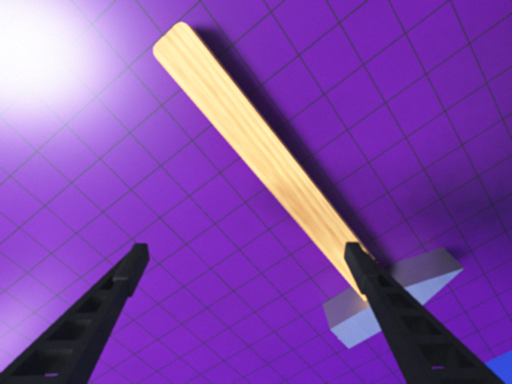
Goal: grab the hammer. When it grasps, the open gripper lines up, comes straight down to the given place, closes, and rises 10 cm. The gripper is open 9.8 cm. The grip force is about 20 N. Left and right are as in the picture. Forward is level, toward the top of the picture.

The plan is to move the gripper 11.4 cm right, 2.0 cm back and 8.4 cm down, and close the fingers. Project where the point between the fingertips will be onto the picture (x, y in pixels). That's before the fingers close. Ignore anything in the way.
(393, 210)

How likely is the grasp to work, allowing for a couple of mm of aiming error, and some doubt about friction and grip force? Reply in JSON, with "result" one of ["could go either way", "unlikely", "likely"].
{"result": "unlikely"}

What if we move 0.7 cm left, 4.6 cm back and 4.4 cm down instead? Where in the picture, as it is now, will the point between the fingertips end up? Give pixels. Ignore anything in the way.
(238, 271)

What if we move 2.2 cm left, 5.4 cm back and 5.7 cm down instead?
(217, 269)

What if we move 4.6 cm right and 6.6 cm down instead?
(313, 196)

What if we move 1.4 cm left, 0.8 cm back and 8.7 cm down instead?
(228, 195)

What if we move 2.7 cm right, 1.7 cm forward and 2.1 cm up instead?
(309, 242)

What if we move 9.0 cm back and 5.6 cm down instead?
(248, 308)

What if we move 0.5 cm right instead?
(257, 250)

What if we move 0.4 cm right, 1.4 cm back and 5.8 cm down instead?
(253, 221)
